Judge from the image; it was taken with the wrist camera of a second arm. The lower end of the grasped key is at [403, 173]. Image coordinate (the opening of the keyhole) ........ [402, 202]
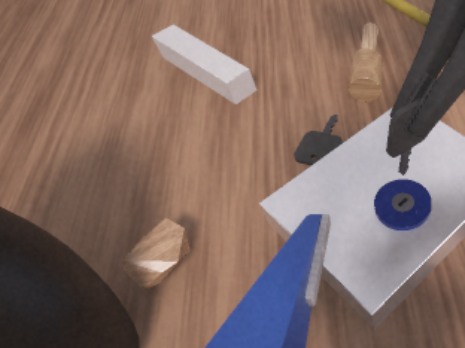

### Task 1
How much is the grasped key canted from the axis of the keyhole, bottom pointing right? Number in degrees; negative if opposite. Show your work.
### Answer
Bottom at [403, 173]
30 mm back along its center line: [410, 130]
If it were straight, that would be at [402, 133]
The difference has a component of 8.1 px right
At about 2.19 px/mm, that's 8.1 / 2.19 = 3.7 mm
Its tail end leans asin(3.7 / 30) = 7° that way, so its bottom points left
=> -7

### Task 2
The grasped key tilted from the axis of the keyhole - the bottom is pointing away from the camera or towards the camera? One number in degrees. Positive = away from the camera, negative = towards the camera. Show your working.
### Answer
If it were straight, the grasped key would be seen about 37° from end-on
It's seen about 43° from end-on
Its tail end leans 43 - 37 = 6° away from the camera, so its bottom points towards the camera
=> -6

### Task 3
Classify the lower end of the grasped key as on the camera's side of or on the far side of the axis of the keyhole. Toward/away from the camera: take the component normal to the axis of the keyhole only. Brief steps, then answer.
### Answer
Bottom at [403, 173], keyhole at [402, 202]
Gap along the axis ≈ 16.7 mm
Pushed straight in, it lands at [403, 192]
Its miss has a component of 9.8 px away from the camera
Scale that way ≈ 1.54 px/mm
Offset = 9.8 / 1.54 = 6.4 mm
=> far side
